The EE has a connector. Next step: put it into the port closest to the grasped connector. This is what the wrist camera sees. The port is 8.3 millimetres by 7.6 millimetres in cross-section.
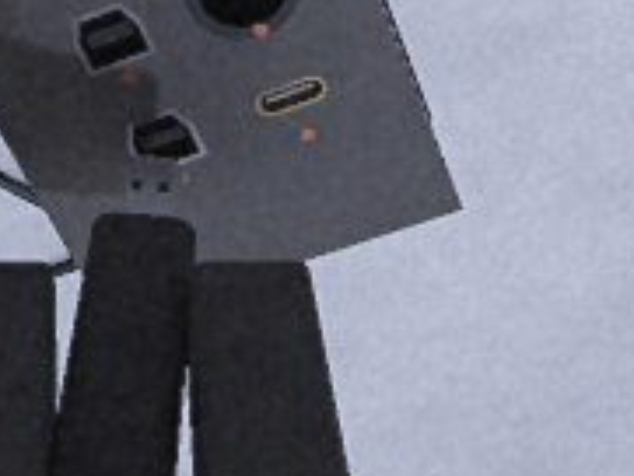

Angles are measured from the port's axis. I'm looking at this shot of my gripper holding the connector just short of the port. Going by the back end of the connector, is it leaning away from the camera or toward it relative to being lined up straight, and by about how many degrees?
Away from the camera, 6°
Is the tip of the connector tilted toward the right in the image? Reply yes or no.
yes
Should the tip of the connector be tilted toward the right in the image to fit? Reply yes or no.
no
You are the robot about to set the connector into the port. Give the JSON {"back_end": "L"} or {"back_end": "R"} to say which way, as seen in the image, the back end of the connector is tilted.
{"back_end": "L"}
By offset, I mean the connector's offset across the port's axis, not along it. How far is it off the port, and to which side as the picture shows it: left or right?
1 mm to the left
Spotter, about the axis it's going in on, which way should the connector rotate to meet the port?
Counterclockwise
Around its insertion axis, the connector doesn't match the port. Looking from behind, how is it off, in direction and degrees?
Clockwise by 23°
